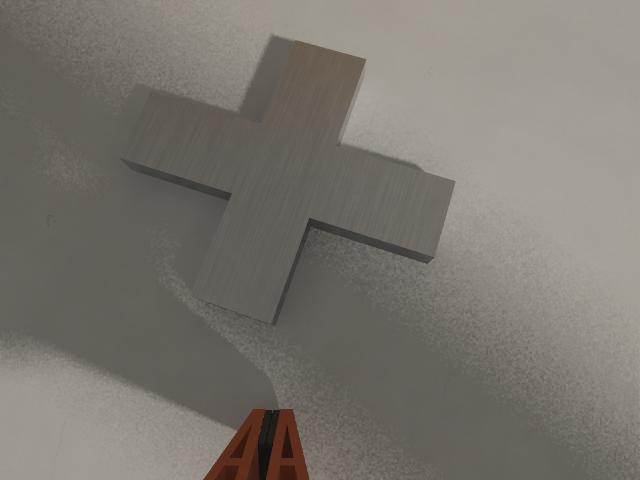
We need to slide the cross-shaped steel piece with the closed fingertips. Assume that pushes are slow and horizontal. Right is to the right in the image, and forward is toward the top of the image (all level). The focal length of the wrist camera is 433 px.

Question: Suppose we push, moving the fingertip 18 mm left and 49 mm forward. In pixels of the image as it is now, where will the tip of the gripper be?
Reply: [222, 260]

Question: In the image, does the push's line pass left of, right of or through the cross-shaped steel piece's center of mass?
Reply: Left of it

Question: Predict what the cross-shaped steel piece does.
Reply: It slides, and turns clockwise by about 15° (seen from above).

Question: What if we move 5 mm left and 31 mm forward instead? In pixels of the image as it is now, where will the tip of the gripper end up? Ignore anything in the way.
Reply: [260, 319]

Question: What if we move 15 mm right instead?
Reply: [326, 427]
